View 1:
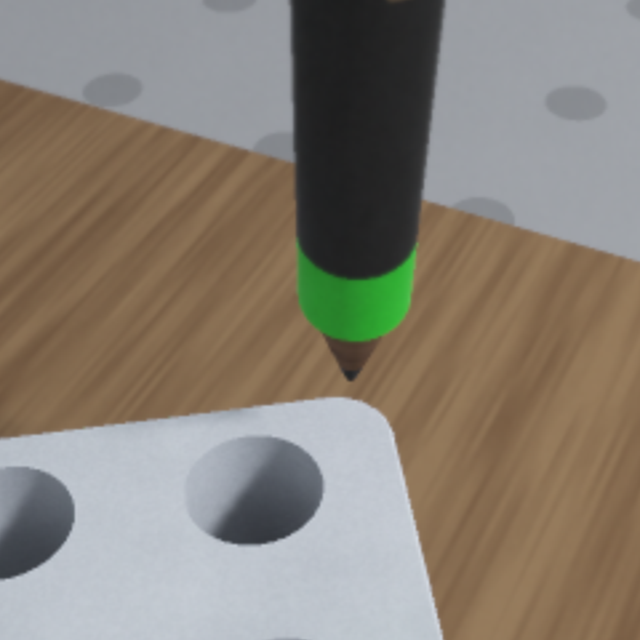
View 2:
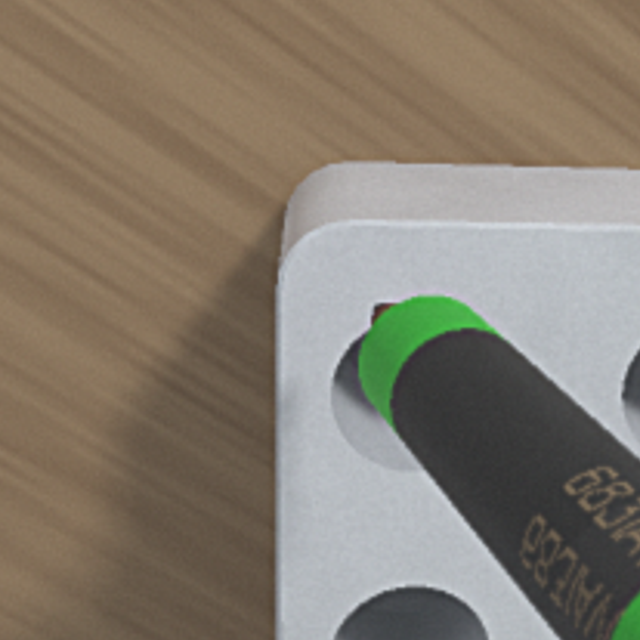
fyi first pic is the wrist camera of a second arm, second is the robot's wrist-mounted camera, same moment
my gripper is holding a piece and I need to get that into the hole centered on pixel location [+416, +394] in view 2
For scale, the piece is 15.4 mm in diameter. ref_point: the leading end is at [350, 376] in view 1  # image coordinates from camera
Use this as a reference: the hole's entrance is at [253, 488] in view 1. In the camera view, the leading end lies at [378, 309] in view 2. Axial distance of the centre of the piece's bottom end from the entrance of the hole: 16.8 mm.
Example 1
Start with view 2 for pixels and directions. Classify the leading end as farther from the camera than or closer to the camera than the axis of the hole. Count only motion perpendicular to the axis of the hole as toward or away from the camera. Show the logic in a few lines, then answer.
View 2: leading end at [378, 309], hole at [416, 394]
View 1: leading end at [350, 376], hole at [253, 488]
Let g be the gap along the axis, d the offset away from view 2's camera, and s the offset to the right in view 2
s ≈ -3.4 mm
In view 2 it looks -11.0 mm out along the axis: 0.32 g + 0.95 d + 0.02 s = -11.0
In view 1 it looks 15.0 mm out along the axis: 0.63 g - 0.1 d - 0.77 s = 15.0
Solving: g = 16.9 mm, d = -17.2 mm
Answer: closer
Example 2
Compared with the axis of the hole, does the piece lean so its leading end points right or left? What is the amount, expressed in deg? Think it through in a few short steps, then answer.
Leading end at [378, 309]
50 mm back along its center line: [505, 444]
If it were straight, that would be at [391, 452]
The difference has a component of 114.9 px right
At about 10.45 px/mm, that's 114.9 / 10.45 = 11.0 mm
Its rear end leans asin(11.0 / 50) = 13° that way, so its leading end points left
Answer: left, 13°
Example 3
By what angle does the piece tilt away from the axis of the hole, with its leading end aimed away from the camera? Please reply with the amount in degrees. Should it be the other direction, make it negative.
-1
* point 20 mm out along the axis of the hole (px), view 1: [242, 402]
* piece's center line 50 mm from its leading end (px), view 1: [360, 148]
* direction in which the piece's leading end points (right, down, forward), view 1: [-0.02, 0.47, 0.88]
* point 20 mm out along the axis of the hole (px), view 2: [423, 446]
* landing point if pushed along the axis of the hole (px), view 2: [375, 274]
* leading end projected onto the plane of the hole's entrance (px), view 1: [352, 448]
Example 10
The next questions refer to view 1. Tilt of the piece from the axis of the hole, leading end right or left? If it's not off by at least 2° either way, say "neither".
neither
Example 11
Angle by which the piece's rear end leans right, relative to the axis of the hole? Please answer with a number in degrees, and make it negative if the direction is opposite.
1
